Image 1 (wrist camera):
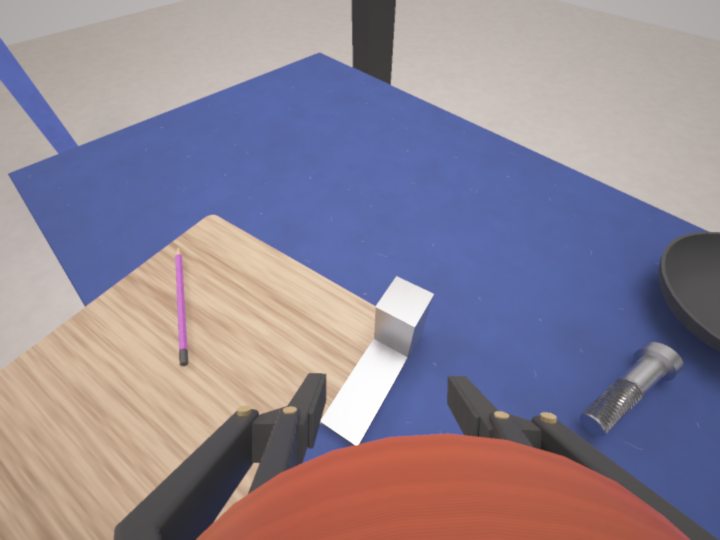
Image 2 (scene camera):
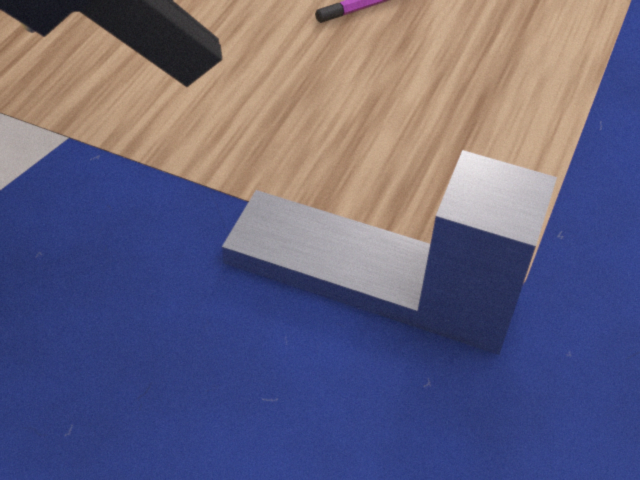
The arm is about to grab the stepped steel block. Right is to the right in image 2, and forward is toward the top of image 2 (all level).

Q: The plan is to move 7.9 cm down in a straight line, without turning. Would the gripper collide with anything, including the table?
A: No
